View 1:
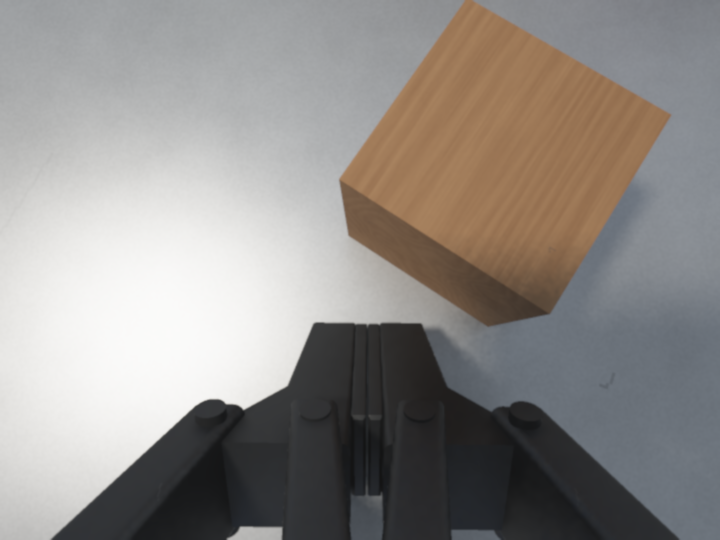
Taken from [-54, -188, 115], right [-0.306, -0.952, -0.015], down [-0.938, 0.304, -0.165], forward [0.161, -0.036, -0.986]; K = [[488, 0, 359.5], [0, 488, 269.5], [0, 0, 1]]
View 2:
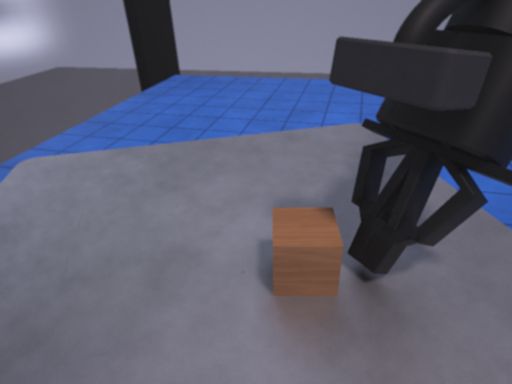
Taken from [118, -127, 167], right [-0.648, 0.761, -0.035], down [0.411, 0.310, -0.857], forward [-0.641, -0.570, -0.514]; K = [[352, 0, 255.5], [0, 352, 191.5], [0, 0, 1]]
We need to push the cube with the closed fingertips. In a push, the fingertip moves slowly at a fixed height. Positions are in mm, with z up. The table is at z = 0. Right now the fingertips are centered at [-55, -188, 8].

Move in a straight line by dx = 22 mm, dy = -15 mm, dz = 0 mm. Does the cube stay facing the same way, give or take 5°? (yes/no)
no

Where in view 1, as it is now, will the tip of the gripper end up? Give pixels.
[399, 238]

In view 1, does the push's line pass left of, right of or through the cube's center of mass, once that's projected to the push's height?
Left of it
